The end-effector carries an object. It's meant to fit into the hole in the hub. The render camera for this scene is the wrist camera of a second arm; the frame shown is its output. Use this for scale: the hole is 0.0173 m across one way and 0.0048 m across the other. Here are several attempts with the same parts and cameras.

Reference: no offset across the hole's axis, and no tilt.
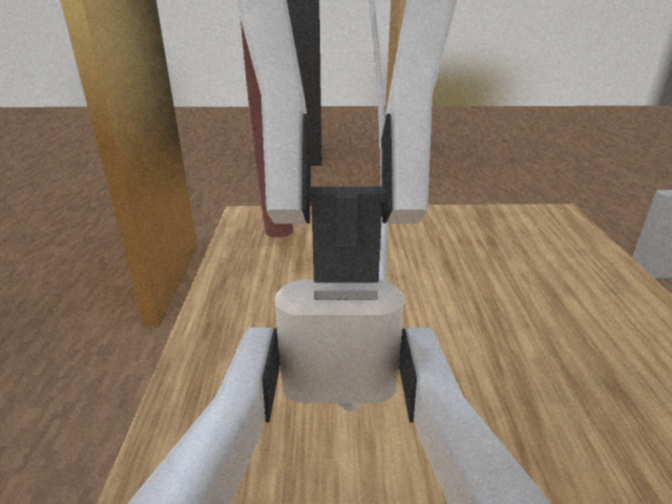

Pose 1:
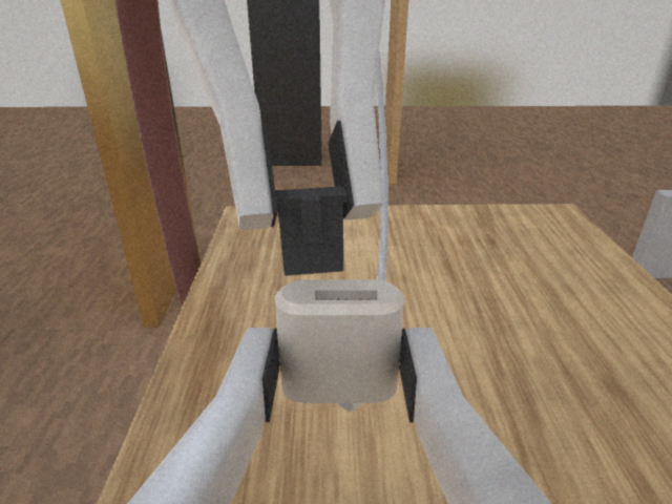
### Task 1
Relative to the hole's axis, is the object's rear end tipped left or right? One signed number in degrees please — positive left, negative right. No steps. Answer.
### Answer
1
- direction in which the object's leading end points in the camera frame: [0.01, 0.81, 0.59]
